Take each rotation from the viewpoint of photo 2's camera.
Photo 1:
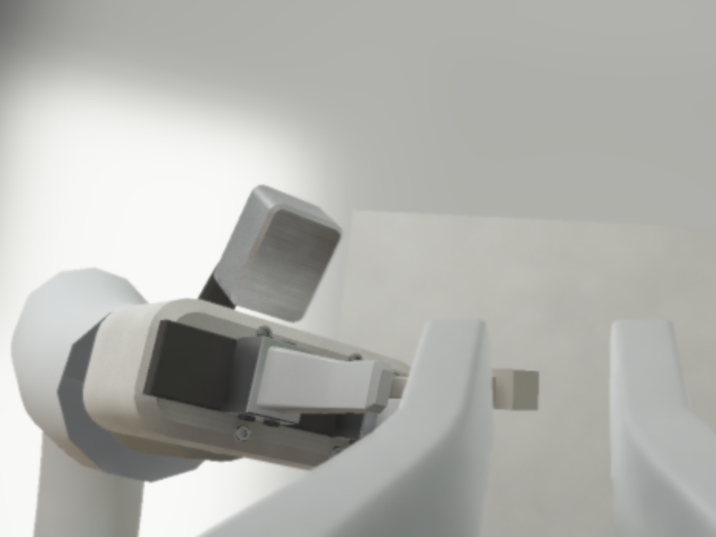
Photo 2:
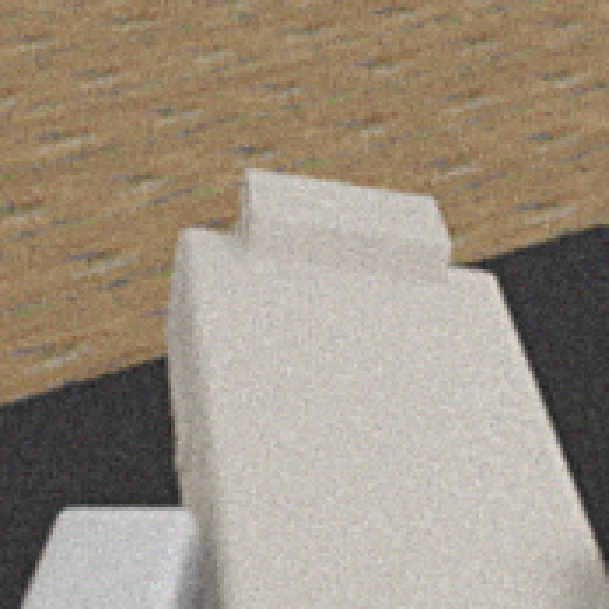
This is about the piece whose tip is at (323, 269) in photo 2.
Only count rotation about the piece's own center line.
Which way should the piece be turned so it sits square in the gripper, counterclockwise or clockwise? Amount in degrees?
12° counterclockwise

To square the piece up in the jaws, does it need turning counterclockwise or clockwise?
Counterclockwise
